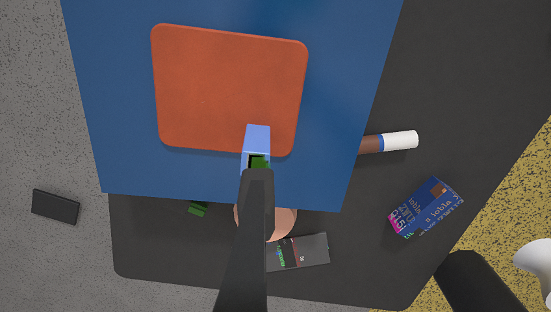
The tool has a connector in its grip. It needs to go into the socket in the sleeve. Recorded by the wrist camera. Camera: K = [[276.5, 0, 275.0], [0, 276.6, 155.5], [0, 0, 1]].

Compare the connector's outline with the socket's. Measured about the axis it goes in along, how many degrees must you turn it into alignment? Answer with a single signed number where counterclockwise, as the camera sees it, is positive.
-7 degrees
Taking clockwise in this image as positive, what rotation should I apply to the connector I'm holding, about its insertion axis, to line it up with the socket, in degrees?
+7°
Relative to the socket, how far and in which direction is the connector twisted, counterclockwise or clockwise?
It's twisted 7° counterclockwise.
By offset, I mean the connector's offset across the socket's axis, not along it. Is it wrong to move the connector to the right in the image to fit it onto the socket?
Yes
